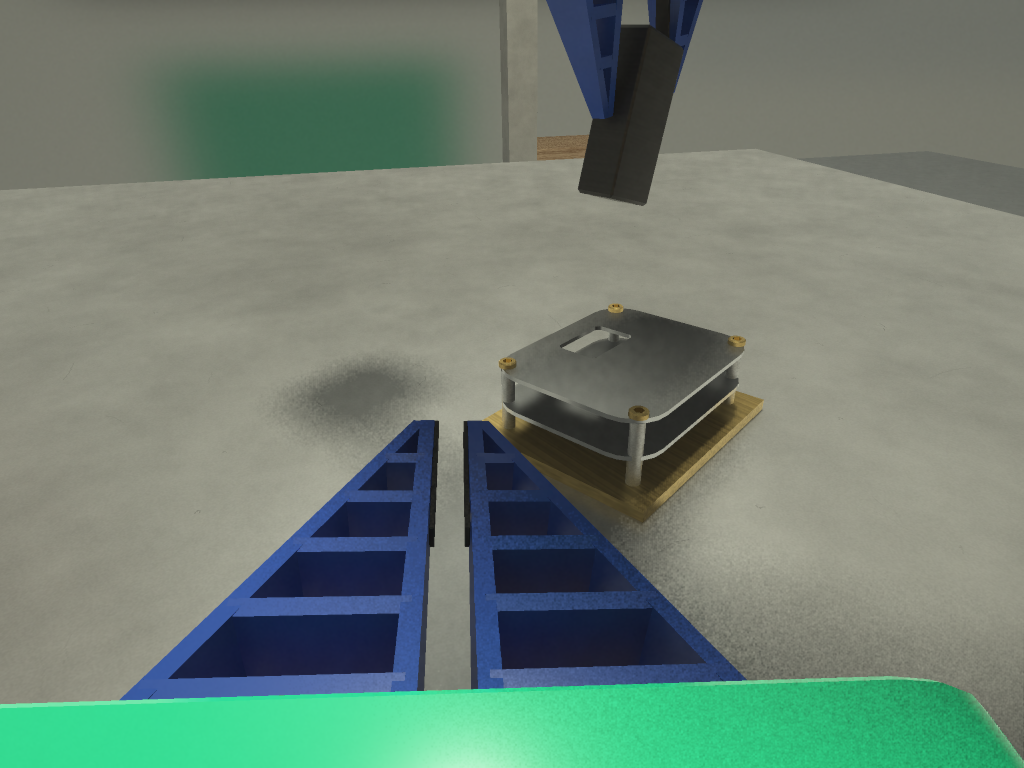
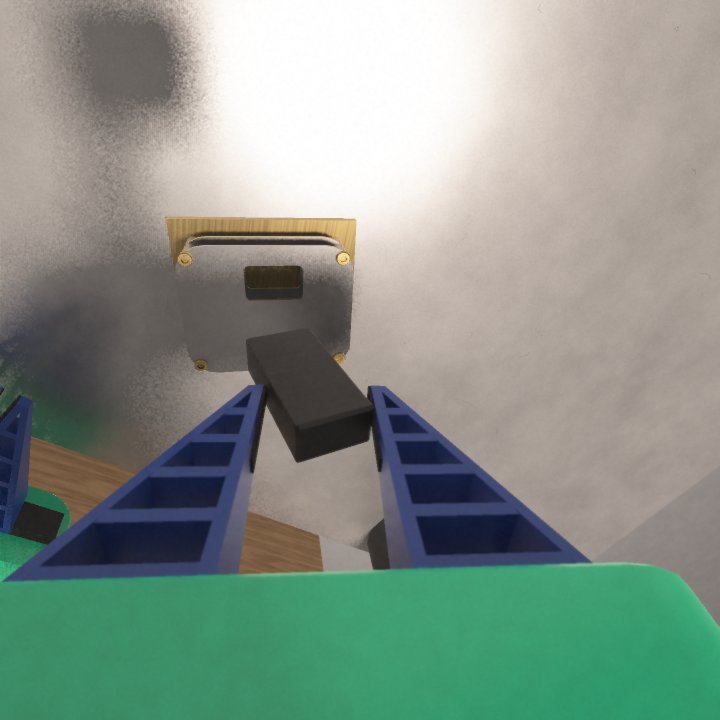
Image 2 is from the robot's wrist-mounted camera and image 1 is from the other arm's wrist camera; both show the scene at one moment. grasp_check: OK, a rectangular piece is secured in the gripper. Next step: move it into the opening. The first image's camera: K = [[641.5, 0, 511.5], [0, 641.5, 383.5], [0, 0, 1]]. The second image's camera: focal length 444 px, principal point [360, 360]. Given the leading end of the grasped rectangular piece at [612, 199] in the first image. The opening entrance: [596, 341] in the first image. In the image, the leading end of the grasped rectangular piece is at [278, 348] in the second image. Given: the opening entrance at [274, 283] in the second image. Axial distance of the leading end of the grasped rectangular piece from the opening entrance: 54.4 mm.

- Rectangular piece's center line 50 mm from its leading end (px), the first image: [648, 41]
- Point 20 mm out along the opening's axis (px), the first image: [598, 292]
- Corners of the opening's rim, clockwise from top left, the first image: [557, 346], [597, 325], [633, 335], [594, 358]
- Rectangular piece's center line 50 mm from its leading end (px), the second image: [334, 432]
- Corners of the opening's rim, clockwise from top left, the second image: [243, 266], [302, 265], [303, 299], [246, 300]
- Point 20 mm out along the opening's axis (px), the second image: [275, 300]
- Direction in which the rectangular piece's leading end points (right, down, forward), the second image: [-0.46, -0.51, 0.73]
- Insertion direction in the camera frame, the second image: [-0.19, -0.52, 0.83]
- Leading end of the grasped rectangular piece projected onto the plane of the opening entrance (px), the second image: [274, 291]
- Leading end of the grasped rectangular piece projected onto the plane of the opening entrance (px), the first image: [604, 343]

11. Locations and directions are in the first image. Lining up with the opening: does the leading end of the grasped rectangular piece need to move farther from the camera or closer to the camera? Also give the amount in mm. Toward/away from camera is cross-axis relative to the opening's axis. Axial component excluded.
Farther, 2.2 mm

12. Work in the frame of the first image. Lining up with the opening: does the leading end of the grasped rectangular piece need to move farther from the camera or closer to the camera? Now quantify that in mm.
Farther, 2.2 mm

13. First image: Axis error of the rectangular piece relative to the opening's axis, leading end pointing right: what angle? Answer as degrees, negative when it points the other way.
-10

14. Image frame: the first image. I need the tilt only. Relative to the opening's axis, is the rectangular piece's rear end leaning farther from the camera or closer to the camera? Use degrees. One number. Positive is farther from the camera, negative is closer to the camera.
+13
